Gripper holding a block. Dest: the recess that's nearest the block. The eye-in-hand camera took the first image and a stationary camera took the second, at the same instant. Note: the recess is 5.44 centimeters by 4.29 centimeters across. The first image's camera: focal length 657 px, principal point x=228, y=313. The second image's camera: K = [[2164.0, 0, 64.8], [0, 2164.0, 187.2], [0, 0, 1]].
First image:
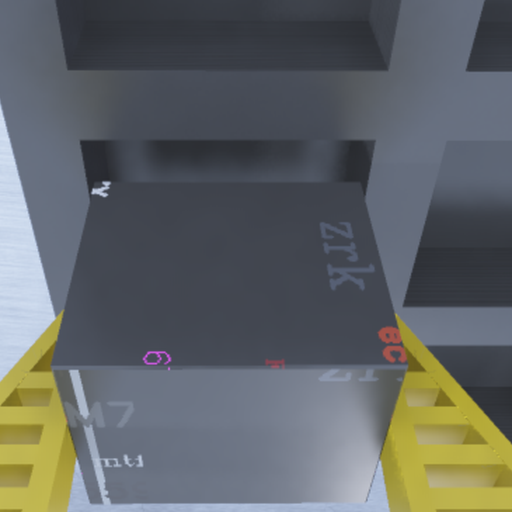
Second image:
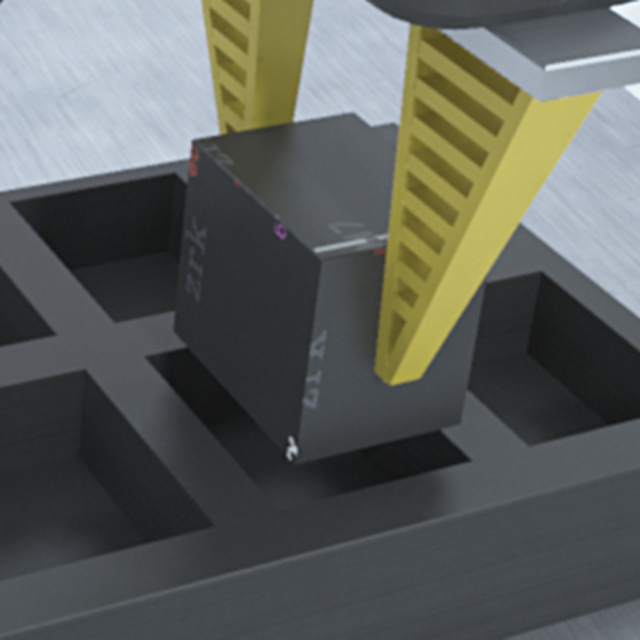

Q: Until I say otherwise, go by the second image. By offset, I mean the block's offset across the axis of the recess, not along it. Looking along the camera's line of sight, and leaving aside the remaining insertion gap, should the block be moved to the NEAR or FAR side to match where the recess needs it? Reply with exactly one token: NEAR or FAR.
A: NEAR
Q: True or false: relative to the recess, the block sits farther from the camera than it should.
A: True
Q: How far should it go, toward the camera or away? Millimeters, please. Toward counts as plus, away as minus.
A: +0.7 mm
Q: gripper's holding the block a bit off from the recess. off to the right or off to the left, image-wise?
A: to the right
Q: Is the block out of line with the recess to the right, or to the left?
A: right
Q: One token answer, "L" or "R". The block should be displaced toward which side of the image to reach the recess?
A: L
